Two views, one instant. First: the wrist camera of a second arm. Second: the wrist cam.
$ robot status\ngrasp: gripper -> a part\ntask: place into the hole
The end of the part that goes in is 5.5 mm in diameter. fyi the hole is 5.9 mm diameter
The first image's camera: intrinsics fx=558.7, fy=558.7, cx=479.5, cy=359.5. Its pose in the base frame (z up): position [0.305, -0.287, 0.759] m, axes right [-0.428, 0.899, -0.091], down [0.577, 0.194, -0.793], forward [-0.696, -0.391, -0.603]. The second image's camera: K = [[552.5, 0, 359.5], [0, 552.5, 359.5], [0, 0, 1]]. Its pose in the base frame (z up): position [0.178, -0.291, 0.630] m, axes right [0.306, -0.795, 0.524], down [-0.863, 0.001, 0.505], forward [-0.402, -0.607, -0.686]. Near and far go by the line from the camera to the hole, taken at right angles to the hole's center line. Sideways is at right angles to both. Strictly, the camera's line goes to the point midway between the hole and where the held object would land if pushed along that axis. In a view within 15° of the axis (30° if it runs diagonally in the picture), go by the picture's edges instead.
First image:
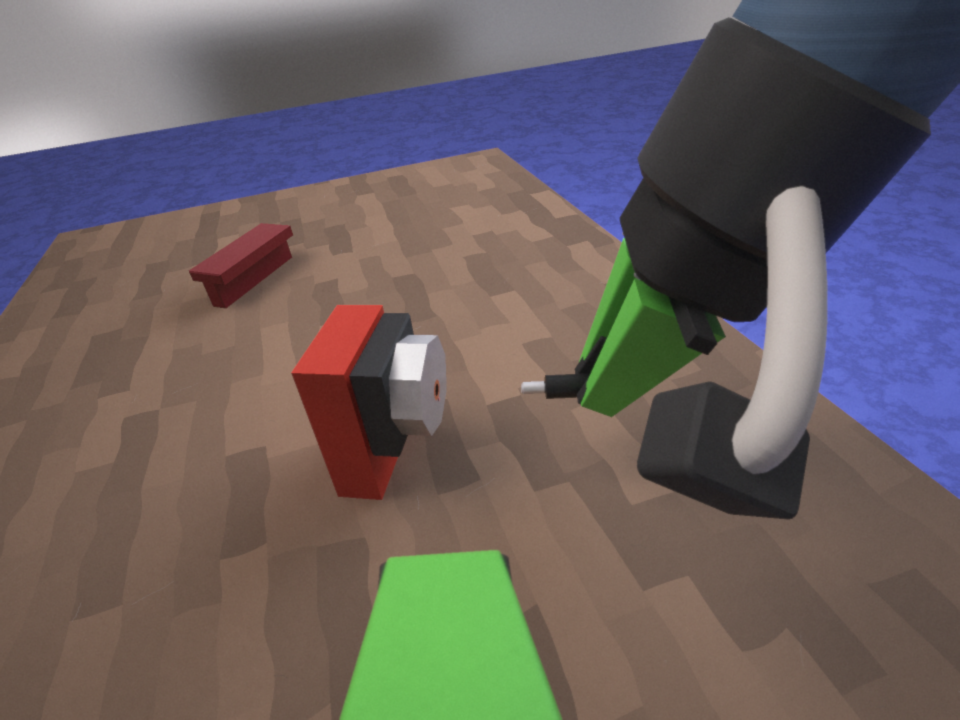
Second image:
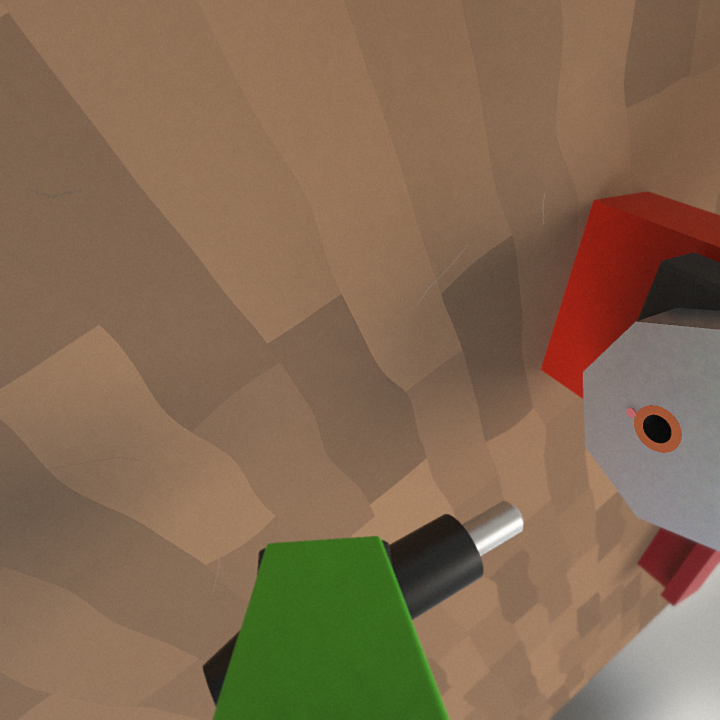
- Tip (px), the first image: (521, 388)

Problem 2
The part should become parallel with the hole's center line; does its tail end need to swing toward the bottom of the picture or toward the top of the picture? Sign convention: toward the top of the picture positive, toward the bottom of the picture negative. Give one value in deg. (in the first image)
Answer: -5

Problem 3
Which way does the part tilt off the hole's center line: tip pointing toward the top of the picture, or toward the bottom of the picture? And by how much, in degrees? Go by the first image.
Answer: Down, 5°
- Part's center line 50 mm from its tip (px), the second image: (226, 683)
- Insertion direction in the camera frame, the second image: [0.85, -0.24, 0.47]
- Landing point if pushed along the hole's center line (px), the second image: (657, 440)
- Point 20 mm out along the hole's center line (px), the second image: (591, 462)

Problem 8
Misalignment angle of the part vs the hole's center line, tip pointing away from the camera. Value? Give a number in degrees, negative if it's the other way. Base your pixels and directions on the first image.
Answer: -9

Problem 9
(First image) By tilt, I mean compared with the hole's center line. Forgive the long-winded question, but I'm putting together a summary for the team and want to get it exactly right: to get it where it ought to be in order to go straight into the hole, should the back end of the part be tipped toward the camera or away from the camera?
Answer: Toward
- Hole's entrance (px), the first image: (436, 389)
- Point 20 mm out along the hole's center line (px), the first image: (479, 391)
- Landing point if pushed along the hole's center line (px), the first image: (437, 385)
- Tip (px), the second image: (515, 514)

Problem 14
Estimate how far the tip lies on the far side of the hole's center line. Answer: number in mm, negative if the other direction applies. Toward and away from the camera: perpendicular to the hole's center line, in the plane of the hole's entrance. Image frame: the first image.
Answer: +1

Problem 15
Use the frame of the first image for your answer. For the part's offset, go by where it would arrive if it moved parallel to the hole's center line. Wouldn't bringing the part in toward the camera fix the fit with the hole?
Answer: Yes
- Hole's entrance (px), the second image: (657, 429)
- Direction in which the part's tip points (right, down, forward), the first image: [-1.00, 0.05, 0.02]
